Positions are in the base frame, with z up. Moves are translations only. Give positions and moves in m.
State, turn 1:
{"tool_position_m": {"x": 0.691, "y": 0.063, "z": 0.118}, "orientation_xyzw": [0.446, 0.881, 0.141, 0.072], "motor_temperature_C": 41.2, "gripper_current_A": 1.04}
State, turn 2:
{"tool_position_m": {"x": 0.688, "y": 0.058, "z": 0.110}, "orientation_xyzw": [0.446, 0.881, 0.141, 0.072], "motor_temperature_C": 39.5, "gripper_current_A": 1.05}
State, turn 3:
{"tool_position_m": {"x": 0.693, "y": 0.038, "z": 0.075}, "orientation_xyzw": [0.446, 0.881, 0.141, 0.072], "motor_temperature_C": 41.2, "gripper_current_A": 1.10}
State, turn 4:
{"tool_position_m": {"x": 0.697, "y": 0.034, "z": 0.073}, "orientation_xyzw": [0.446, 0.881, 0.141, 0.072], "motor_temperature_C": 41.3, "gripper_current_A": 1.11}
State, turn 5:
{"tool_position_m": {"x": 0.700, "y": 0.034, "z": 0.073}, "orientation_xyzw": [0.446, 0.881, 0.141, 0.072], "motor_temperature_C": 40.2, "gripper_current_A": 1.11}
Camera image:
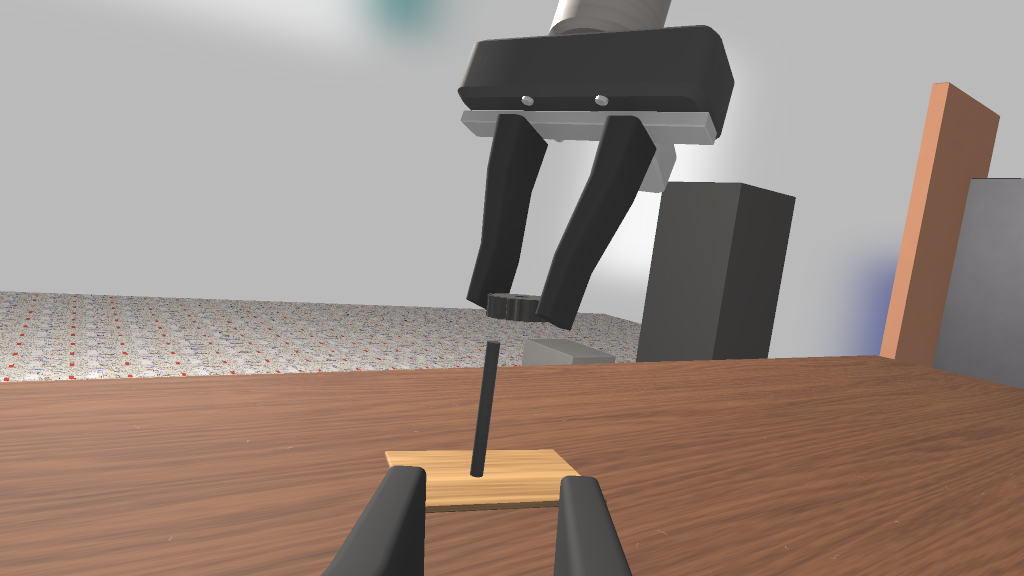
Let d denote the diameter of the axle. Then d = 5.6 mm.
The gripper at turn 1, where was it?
{"x": 0.691, "y": 0.063, "z": 0.118}
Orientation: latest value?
[0.446, 0.881, 0.141, 0.072]
